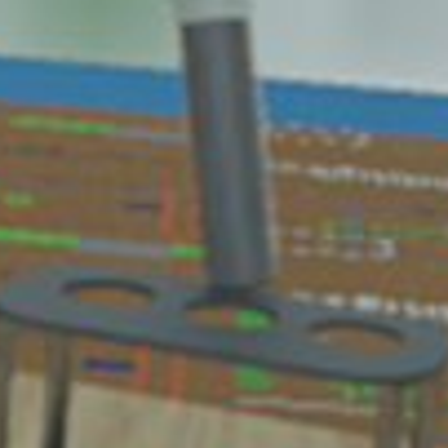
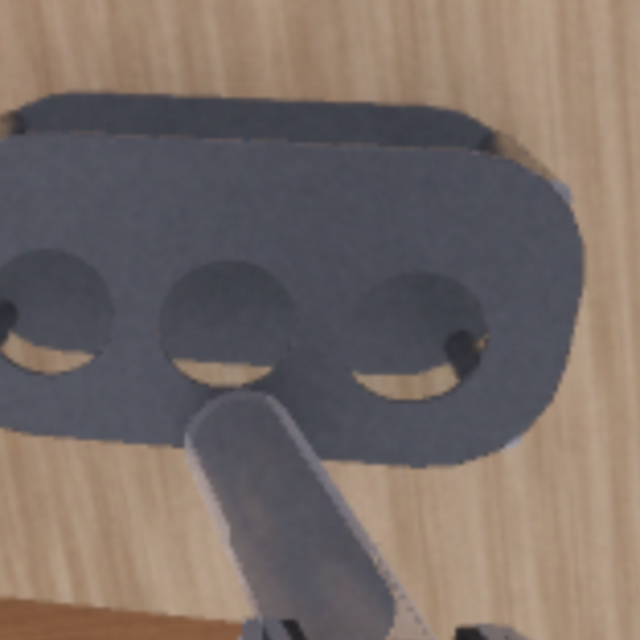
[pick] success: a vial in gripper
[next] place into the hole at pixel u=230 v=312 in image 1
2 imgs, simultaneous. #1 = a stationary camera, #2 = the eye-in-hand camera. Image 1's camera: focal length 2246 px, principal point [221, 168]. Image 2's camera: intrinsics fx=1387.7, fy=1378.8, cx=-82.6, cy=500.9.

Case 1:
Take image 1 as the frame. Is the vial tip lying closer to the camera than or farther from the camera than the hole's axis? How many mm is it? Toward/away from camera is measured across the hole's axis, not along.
Farther, 15 mm
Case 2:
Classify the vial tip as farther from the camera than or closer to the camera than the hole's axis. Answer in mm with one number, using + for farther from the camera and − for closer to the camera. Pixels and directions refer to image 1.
15
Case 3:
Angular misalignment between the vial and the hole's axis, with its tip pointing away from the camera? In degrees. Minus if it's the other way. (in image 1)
-3
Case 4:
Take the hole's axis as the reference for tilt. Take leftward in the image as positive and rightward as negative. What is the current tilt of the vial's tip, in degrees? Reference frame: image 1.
-11°
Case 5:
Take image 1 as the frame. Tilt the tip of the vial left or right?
Left
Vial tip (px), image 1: [240, 283]
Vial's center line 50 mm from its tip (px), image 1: [213, 10]
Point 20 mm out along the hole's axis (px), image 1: [240, 202]
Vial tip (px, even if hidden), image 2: [237, 438]
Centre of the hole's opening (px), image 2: [226, 326]
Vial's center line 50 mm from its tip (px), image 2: [339, 626]
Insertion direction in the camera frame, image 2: [0.20, -0.40, 0.90]
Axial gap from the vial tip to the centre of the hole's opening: 1 mm
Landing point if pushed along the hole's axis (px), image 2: [237, 434]
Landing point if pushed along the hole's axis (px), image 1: [240, 290]
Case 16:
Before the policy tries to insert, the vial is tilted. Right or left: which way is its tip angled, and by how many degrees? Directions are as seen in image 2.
Left, 11 degrees
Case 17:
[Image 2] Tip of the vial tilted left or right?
Left
